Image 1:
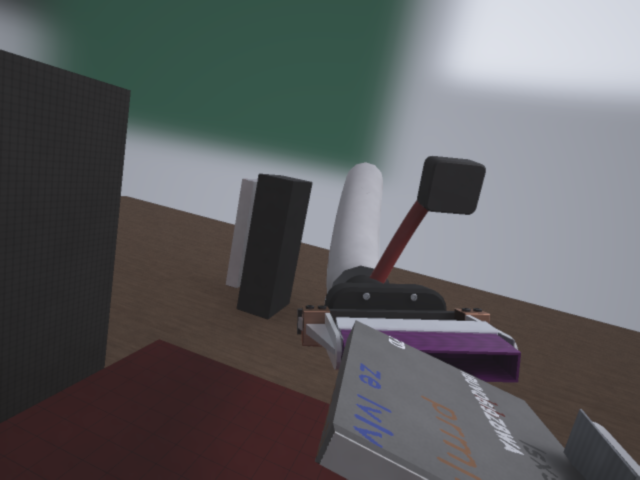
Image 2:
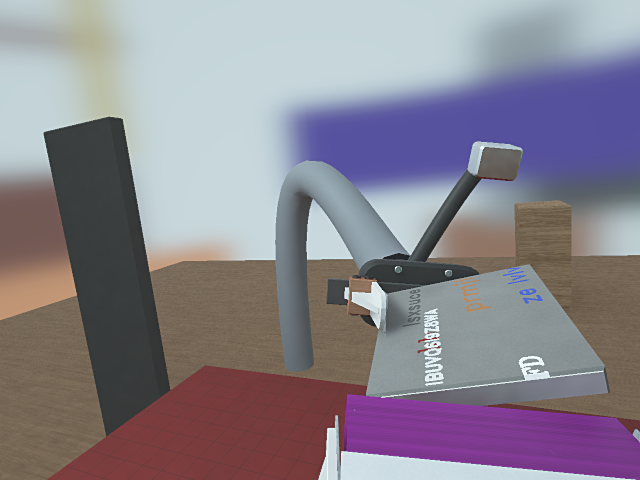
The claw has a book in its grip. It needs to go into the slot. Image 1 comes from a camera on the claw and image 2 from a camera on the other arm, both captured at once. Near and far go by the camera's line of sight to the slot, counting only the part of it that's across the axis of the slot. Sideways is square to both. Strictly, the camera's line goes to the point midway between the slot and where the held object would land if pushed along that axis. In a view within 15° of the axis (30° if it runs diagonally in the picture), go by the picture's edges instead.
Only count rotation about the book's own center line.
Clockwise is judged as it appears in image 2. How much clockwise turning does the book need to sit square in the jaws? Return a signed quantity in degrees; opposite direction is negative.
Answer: 22

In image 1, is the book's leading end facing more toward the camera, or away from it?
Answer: away

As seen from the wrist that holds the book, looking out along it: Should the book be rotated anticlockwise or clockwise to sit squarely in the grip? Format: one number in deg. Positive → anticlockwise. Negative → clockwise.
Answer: 22

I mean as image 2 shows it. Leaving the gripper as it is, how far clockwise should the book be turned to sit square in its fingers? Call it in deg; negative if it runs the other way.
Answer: 22
